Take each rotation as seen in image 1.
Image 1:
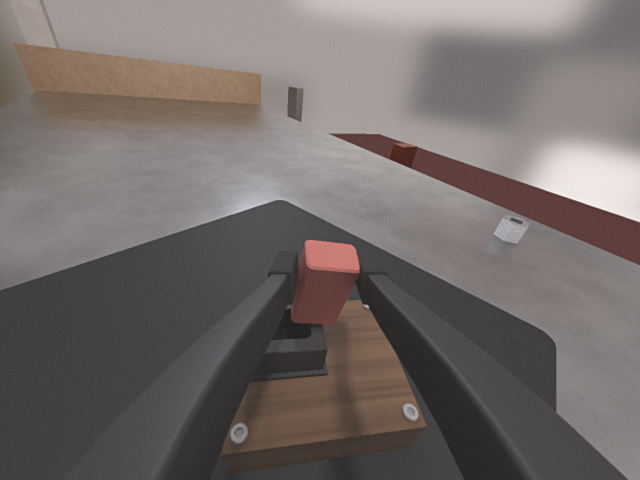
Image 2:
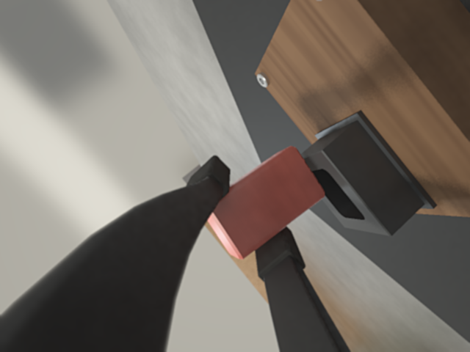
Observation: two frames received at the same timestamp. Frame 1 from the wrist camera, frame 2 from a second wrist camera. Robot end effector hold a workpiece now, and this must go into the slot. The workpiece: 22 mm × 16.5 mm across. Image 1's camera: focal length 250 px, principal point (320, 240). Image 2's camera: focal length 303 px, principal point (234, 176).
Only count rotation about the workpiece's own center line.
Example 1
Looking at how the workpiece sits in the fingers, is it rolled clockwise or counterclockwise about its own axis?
Counterclockwise
